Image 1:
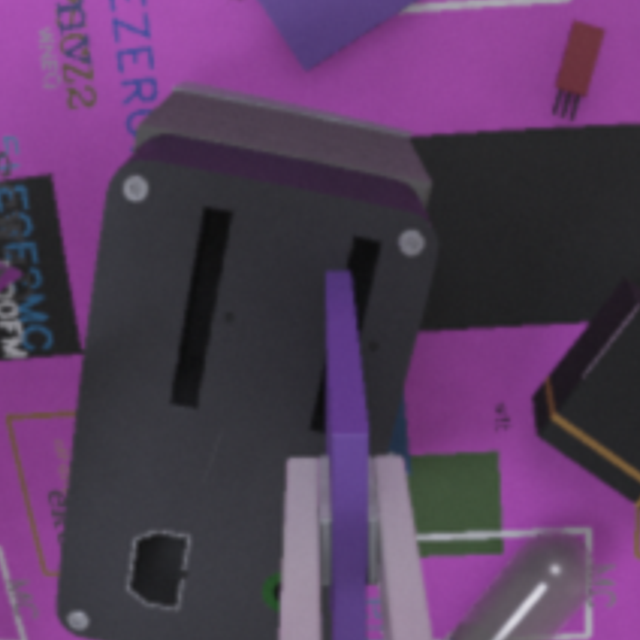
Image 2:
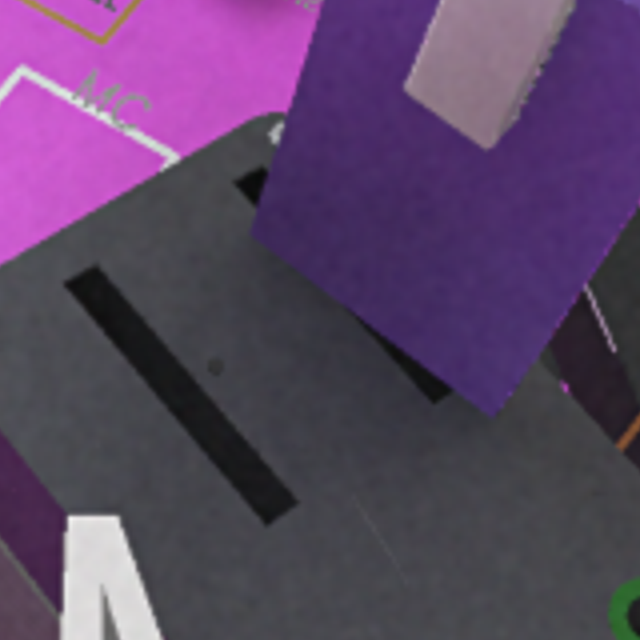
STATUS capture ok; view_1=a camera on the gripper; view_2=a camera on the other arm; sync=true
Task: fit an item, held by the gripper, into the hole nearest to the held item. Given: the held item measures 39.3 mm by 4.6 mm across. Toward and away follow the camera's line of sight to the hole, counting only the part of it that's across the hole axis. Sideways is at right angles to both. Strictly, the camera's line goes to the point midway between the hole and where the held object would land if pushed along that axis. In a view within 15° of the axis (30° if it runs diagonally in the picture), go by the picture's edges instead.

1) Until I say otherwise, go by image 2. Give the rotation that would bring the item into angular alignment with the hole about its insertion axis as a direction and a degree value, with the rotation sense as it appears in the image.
clockwise 12 deg

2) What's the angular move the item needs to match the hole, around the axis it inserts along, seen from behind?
12 degrees clockwise

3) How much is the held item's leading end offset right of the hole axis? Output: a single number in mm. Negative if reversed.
5.7

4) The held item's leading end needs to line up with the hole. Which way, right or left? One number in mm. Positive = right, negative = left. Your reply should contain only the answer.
-5.7

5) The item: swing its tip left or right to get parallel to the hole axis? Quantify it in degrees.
0°

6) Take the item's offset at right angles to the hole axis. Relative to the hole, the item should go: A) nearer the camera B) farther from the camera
B

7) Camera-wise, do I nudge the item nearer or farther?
farther
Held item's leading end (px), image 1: [338, 370]
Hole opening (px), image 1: [344, 339]
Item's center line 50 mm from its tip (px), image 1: [345, 495]
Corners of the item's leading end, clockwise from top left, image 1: [325, 271], [350, 271], [349, 463], [326, 463]
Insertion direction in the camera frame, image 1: [-0.04, -0.41, 0.91]
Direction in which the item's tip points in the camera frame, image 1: [-0.04, -0.41, 0.91]
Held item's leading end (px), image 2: [379, 314]
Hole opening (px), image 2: [346, 280]
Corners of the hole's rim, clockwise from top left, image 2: [233, 181], [262, 164], [463, 382], [434, 403]
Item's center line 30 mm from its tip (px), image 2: [443, 181]
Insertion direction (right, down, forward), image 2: [-0.11, 0.49, 0.86]
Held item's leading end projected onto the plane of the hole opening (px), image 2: [379, 314]
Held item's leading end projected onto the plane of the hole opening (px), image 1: [338, 370]
